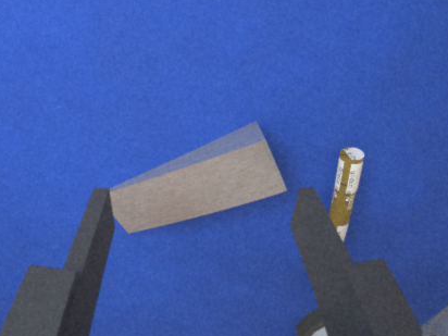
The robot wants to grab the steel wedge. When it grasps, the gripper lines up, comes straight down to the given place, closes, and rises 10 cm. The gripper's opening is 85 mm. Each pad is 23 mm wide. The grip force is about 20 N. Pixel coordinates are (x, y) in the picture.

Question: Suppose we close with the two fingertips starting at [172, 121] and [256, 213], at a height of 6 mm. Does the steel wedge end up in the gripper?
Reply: Yes.
